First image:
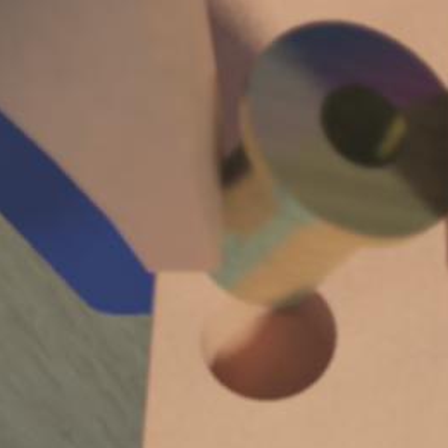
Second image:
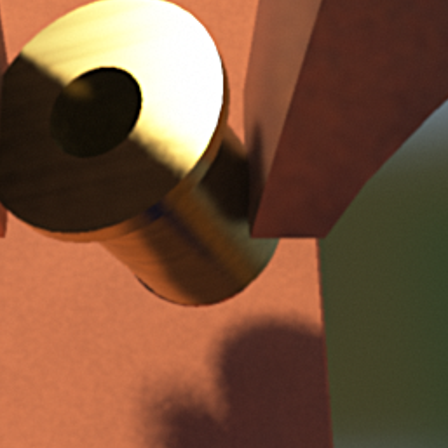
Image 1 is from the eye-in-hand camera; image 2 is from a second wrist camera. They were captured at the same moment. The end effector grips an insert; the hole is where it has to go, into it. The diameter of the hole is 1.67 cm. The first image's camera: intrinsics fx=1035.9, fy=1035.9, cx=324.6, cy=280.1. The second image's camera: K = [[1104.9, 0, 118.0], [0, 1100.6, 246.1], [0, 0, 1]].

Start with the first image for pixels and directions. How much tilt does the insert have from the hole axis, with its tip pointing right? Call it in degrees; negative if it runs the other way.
-24
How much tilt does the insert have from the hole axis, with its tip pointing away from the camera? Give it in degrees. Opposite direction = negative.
5
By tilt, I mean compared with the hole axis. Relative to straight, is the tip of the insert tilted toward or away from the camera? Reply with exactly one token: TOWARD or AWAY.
AWAY
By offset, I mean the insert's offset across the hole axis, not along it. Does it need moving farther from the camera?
No.
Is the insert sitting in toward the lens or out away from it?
out
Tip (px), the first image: (261, 237)
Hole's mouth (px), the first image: (268, 335)
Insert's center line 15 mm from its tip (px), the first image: (316, 176)
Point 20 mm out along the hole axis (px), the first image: (257, 266)
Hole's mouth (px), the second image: (194, 240)
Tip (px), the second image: (205, 229)
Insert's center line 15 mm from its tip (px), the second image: (145, 165)
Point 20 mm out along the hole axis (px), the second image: (206, 158)
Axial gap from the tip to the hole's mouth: 15.4 mm
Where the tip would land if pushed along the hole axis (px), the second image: (196, 285)
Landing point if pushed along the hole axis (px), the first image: (269, 292)
